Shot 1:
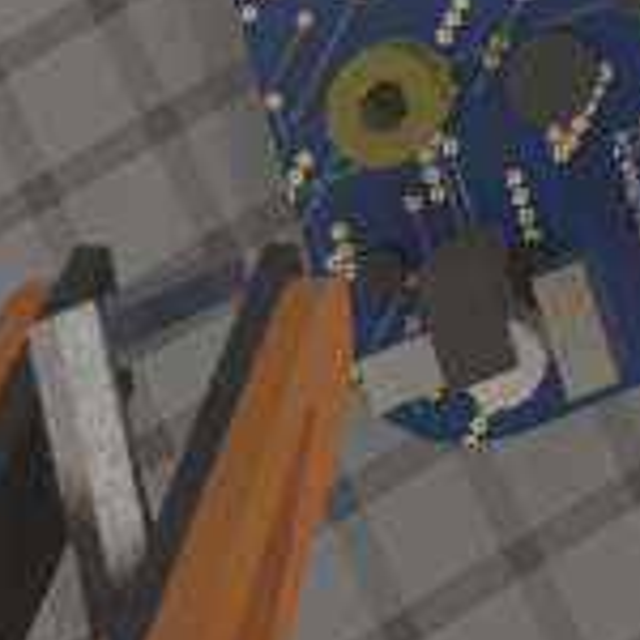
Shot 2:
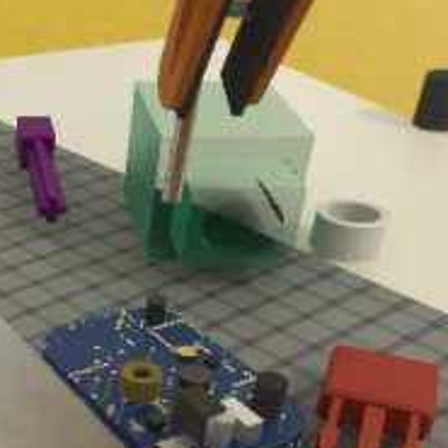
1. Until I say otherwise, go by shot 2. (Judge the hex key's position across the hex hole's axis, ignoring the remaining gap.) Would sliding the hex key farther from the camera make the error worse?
No

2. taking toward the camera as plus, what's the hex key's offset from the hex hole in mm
+1.4 mm

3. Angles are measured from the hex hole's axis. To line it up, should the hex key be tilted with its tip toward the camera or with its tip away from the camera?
Tilt it 12.5° with its tip away from the camera.

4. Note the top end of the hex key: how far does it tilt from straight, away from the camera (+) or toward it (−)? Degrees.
12.5°

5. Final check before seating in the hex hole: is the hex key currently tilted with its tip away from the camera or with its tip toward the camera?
It is tilted with its tip 12.5° toward the camera.

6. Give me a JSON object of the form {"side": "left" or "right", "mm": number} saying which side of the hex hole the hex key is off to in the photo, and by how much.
{"side": "right", "mm": 1.1}

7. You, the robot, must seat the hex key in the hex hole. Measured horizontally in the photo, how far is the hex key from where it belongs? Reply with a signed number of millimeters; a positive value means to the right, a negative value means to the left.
+1.1 mm

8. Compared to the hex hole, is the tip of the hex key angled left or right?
Left.
